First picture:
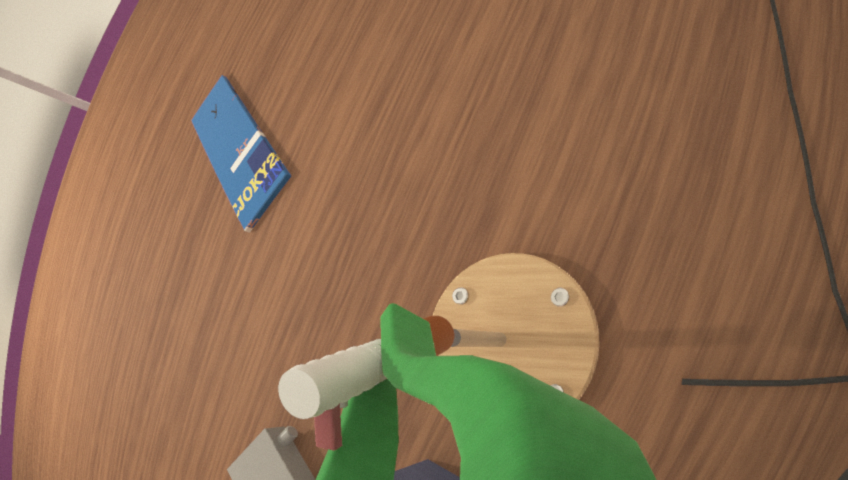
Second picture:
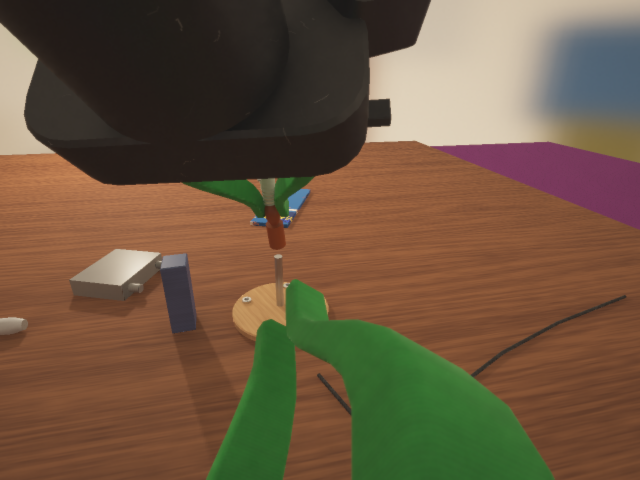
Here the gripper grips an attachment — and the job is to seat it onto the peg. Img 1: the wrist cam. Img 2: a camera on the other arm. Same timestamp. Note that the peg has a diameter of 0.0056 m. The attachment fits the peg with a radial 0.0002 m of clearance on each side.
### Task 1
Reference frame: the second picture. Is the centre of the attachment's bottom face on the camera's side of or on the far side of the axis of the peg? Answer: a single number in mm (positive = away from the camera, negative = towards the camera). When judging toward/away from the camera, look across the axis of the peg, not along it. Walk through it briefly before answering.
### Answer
The second picture: leading end at (277, 244), peg at (278, 256)
The first picture: leading end at (436, 334), peg at (452, 337)
Let g be the gap along the axis, d the offset away from the second picture's camera, and s the offset to the right in the second picture
s ≈ 0.1 mm
In the second picture it looks 7.8 mm out along the axis: 0.89 g + 0.46 d = 7.8
In the first picture it looks 4.7 mm out along the axis: 0.45 g + 0.78 d - 0.43 s = 4.7
Solving: g = 8.0 mm, d = 1.5 mm
Answer: 1.5
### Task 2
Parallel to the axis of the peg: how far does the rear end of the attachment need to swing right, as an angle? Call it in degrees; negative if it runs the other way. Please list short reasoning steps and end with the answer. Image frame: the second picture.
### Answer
Leading end at (277, 244)
30 mm back along its center line: (271, 207)
If it were straight, that would be at (276, 202)
The difference has a component of 4.5 px left
At about 1.59 px/mm, that's 4.5 / 1.59 = 2.8 mm
Its rear end leans asin(2.8 / 30) = 5° that way, so its leading end points right
Answer: 5
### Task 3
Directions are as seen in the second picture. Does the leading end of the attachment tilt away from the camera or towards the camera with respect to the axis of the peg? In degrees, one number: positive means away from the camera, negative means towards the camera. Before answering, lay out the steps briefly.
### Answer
If it were straight, the attachment would be seen about 64° from end-on
It's seen about 52° from end-on
Its rear end leans 64 - 52 = 12° towards the camera, so its leading end points away from the camera
Answer: 12
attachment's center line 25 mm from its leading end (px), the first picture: (399, 350)
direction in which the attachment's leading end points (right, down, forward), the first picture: [0.38, 0.02, 0.93]
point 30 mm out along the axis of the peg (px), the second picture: (276, 215)
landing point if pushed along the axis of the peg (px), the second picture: (278, 255)
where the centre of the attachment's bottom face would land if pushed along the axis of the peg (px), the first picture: (449, 335)
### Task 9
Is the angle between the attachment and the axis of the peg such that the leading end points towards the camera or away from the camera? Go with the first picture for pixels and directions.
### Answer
away
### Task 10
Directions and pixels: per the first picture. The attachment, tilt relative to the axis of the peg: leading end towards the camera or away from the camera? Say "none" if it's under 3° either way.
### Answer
away
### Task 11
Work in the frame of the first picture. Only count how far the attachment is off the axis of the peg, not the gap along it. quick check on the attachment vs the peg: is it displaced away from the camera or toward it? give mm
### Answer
away from the camera, 1.2 mm
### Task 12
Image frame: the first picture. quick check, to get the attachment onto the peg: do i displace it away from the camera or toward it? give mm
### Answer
toward the camera, 1.2 mm
